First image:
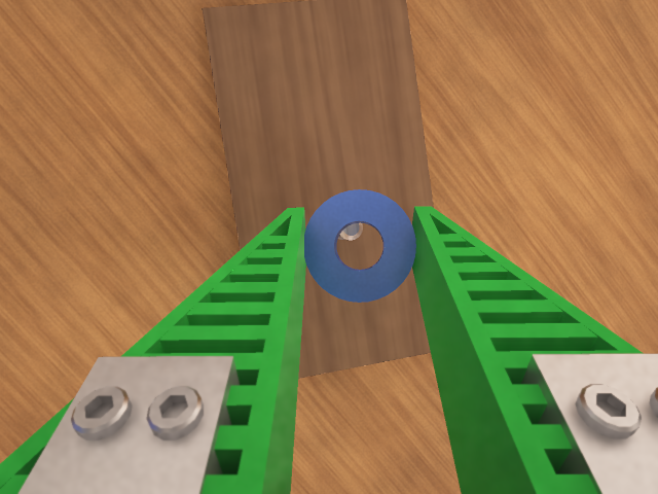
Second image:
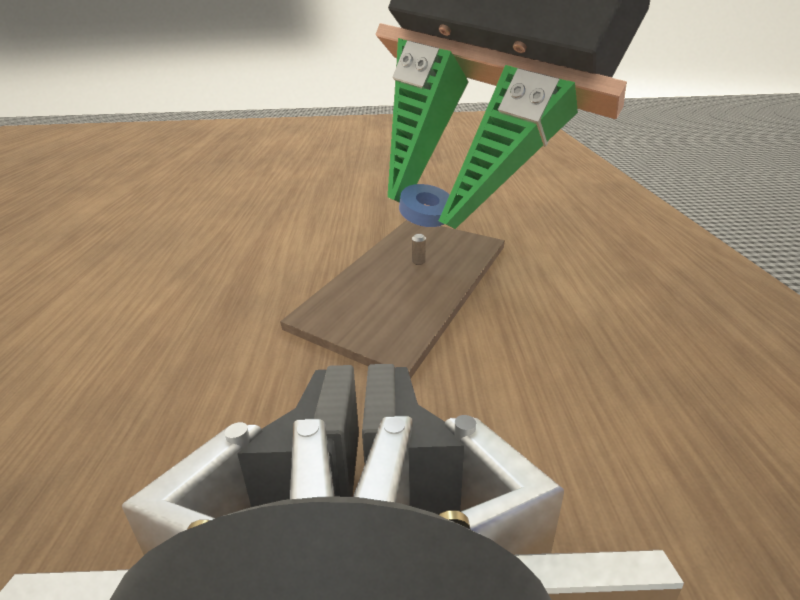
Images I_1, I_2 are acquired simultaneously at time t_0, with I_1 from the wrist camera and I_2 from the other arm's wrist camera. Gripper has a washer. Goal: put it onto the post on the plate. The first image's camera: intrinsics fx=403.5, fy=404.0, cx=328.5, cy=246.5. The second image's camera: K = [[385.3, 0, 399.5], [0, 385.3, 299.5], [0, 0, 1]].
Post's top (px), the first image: [351, 227]
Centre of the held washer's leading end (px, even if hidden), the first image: [359, 246]
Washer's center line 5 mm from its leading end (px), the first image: [359, 246]
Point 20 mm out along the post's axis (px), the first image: [368, 225]
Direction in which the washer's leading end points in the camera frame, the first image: [0.10, 0.01, 0.99]
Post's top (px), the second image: [418, 236]
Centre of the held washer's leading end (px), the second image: [425, 211]
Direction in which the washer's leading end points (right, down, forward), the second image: [-0.14, 0.67, 0.73]
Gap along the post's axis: 11.3 mm
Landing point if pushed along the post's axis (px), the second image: [424, 232]
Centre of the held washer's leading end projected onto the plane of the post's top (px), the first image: [350, 245]

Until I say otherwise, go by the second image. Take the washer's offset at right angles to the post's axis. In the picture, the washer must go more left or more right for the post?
More left

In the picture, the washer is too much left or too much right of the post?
Too much right

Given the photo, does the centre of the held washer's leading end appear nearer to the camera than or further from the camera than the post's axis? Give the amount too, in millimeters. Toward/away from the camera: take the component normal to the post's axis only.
Further, 3.9 mm

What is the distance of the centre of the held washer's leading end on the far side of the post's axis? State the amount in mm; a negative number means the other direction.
+3.9

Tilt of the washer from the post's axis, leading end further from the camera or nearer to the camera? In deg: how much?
Further, 10 deg

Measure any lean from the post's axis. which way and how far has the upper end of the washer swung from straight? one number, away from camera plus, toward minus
-10°
